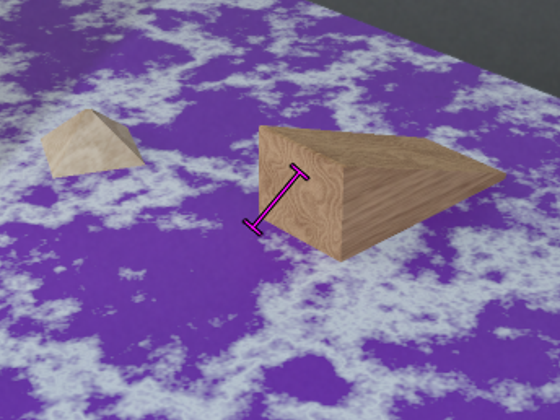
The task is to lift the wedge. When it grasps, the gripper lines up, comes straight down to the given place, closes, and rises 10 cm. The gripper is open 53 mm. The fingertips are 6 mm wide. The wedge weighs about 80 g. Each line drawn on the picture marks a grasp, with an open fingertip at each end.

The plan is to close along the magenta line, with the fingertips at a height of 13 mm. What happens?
A finger hits the wedge on the way in.
